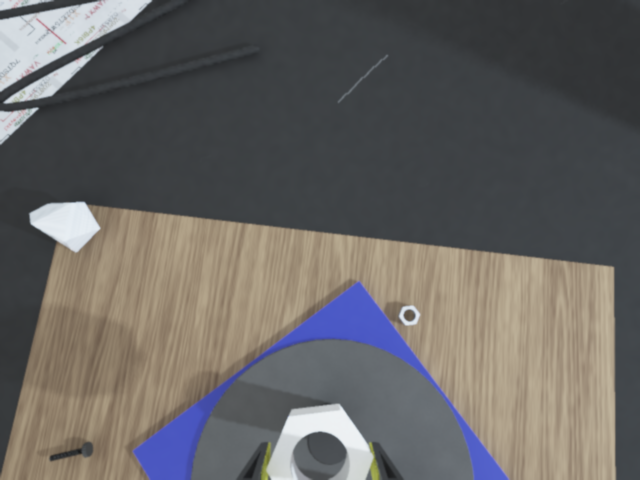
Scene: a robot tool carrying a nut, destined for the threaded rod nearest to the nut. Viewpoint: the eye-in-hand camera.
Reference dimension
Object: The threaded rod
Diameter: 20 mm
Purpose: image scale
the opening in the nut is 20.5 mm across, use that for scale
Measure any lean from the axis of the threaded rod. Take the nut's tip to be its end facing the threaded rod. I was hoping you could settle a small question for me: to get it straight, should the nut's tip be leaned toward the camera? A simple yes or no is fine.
Yes
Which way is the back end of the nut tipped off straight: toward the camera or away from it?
The back end is tipped toward the camera.
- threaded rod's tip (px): (329, 441)
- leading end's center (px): (319, 451)
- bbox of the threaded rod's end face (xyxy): [308, 419, 350, 463]
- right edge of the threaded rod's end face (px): (350, 440)
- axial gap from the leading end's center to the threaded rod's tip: 0.0239 m
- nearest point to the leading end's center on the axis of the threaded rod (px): (330, 460)
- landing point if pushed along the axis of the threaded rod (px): (320, 433)
